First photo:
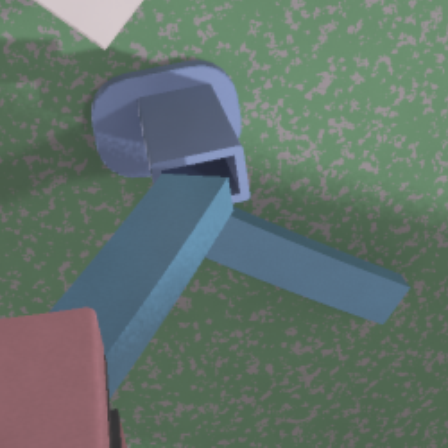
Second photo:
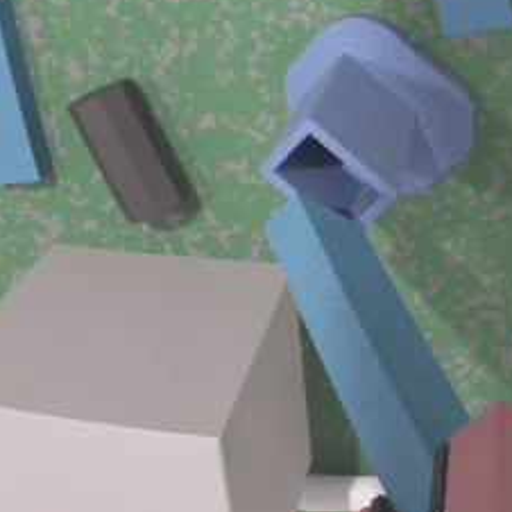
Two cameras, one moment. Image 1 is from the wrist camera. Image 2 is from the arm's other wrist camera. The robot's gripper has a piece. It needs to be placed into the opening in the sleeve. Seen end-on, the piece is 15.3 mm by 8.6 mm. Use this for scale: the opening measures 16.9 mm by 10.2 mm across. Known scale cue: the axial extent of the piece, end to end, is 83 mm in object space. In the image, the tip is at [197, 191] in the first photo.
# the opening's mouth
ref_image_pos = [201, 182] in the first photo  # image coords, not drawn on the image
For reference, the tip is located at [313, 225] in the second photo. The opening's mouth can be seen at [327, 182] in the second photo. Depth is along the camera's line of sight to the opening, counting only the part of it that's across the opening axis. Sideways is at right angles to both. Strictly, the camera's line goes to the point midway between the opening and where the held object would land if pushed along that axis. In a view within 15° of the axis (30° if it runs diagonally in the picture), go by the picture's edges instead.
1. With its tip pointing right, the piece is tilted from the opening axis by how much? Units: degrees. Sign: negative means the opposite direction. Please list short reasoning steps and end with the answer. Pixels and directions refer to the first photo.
Tip at [197, 191]
30 mm back along its center line: [137, 275]
If it were straight, that would be at [220, 260]
The difference has a component of 84.0 px left
At about 5.45 px/mm, that's 84.0 / 5.45 = 15.4 mm
Its back end leans asin(15.4 / 30) = 31° that way, so its tip points right
Answer: +31
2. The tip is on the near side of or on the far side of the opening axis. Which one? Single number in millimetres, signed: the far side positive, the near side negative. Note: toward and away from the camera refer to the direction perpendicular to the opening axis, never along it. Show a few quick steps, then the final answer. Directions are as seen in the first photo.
The first photo: tip at [197, 191], opening at [201, 182]
The second photo: tip at [313, 225], opening at [327, 182]
Let g be the gap along the axis, d the offset away from the first photo's camera, and s the offset to the right in the first photo
s ≈ -1.4 mm
In the first photo it looks 1.7 mm out along the axis: 0.45 g + 0.89 d + 0.01 s = 1.7
In the second photo it looks 7.8 mm out along the axis: 0.41 g - 0.89 d - 0.18 s = 7.8
Solving: g = 10.8 mm, d = -3.5 mm
Answer: -3.5
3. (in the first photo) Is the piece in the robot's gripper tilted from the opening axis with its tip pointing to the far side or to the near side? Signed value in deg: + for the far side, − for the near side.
-1
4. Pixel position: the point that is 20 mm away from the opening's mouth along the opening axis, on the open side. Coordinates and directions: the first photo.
[214, 222]
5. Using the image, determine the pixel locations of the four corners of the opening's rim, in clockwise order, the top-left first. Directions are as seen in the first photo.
[161, 170], [234, 155], [240, 193], [168, 208]
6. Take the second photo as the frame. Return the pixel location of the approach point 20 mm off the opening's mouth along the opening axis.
[307, 228]
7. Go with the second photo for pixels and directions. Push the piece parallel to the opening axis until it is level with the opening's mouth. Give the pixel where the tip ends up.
[323, 201]
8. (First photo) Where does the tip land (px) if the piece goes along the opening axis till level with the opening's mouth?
[191, 171]
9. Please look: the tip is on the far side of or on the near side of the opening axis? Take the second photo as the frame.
far side
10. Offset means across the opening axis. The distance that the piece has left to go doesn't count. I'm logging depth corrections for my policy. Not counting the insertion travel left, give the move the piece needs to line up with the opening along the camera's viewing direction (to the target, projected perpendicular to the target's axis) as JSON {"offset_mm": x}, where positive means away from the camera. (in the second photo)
{"offset_mm": -3.8}
